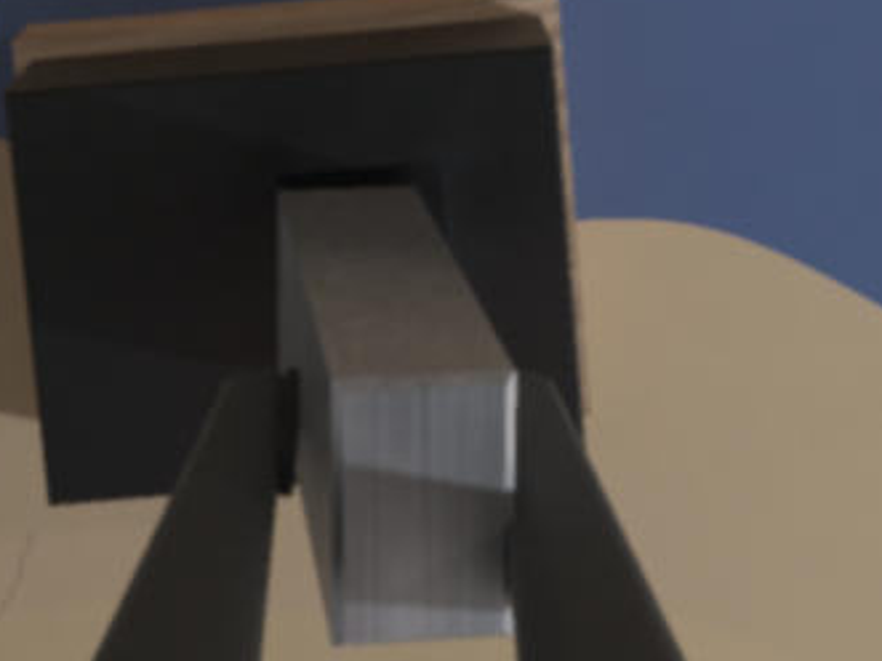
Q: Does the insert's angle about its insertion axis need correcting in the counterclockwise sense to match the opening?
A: Yes.
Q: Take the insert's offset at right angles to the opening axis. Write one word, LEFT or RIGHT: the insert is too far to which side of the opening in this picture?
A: LEFT
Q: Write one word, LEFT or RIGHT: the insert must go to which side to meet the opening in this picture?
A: RIGHT
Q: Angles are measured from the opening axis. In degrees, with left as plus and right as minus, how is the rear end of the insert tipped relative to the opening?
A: -7°
